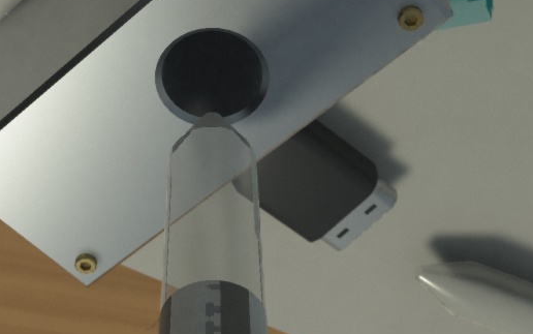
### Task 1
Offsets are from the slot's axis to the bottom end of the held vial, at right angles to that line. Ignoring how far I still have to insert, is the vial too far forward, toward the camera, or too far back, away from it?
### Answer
It's too far back.
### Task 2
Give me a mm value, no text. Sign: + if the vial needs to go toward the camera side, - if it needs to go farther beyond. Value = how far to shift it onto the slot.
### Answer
8.1
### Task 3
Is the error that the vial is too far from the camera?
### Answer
Yes
